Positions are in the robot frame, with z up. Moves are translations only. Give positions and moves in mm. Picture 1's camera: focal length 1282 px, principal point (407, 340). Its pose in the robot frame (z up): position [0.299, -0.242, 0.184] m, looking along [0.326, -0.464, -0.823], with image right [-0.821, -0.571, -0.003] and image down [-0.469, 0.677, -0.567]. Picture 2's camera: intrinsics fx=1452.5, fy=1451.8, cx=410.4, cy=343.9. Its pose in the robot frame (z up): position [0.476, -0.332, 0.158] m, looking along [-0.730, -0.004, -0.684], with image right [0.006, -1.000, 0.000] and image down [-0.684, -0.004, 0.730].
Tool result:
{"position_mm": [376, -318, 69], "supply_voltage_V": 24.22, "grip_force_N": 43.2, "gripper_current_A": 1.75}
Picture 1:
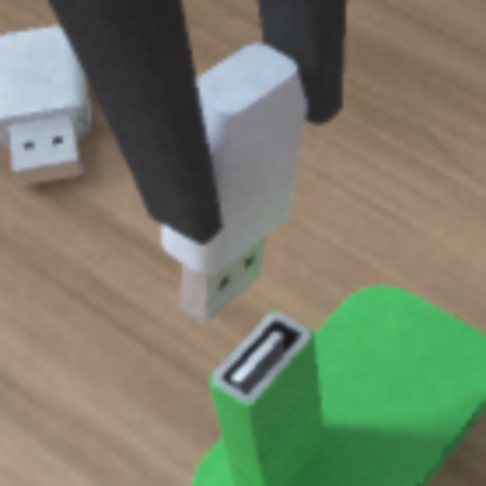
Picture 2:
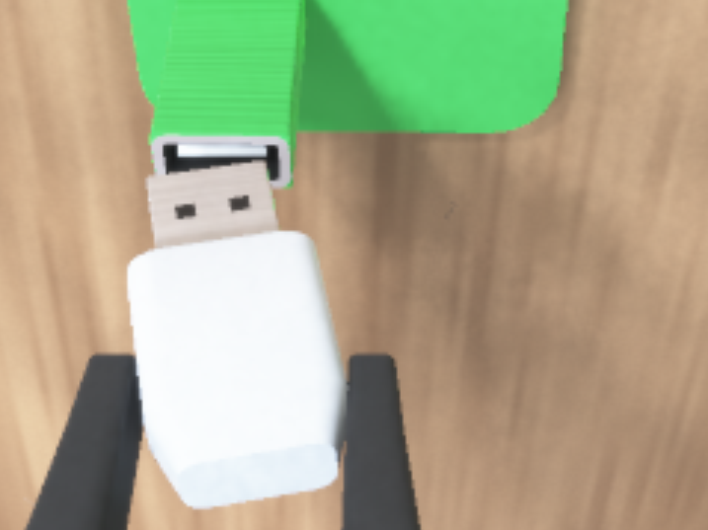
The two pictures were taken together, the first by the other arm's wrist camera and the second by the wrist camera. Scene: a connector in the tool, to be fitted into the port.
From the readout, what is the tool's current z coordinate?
69
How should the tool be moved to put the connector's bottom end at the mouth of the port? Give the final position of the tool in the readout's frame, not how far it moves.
[370, -318, 59]
